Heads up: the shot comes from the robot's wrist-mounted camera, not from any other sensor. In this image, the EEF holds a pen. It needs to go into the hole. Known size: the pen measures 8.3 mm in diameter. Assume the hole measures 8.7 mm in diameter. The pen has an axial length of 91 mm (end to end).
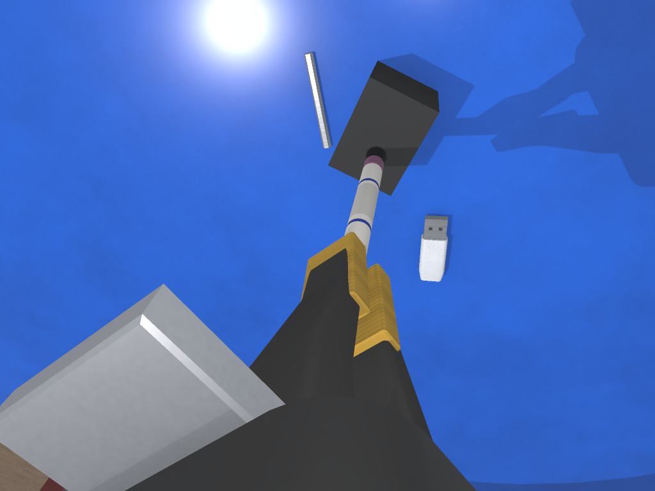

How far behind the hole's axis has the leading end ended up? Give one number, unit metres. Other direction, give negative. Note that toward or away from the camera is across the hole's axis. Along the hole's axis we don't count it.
0.0006

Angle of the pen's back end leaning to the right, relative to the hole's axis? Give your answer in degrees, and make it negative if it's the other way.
1

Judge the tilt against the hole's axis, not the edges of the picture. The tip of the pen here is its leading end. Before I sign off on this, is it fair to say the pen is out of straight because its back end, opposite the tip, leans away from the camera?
Yes

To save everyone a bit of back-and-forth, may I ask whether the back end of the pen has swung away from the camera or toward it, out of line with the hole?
Away
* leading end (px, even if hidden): [374, 163]
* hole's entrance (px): [376, 156]
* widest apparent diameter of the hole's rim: 20 px
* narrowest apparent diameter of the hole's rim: 19 px
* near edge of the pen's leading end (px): [376, 156]
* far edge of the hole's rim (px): [373, 165]
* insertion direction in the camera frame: [0.17, -0.52, 0.84]
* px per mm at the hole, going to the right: 2.3
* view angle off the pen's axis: 24°
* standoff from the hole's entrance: 0.0066 m
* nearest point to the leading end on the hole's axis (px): [374, 162]
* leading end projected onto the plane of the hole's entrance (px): [375, 158]
